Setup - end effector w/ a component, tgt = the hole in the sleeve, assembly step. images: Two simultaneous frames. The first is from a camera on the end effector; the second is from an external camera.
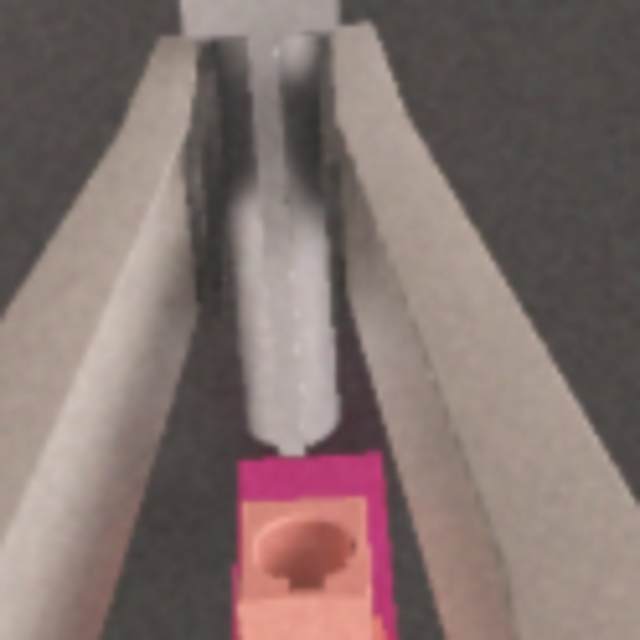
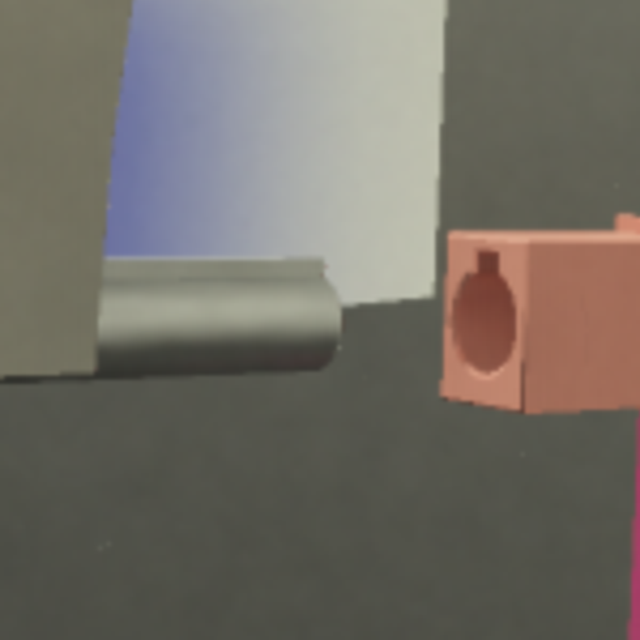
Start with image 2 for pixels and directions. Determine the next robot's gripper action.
It's lined up and straight, so push it straight in.

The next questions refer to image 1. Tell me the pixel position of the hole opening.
(303, 547)

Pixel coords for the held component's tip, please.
(292, 421)

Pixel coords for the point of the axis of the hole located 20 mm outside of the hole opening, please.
(295, 435)

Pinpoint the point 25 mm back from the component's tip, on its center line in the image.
(280, 255)

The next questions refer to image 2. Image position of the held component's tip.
(319, 322)

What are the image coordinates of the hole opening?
(483, 321)

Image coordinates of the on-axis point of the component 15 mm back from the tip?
(199, 325)

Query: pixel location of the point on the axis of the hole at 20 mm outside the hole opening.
(337, 325)

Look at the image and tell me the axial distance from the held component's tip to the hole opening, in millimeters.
23

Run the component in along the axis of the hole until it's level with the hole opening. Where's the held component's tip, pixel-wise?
(484, 318)

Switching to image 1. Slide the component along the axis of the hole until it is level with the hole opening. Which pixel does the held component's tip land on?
(302, 549)
